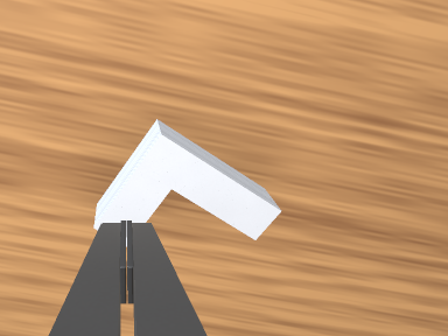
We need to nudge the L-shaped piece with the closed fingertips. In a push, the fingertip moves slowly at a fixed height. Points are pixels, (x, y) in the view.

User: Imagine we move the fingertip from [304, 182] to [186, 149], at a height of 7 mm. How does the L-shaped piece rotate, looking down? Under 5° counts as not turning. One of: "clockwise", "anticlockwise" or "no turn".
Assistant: no turn
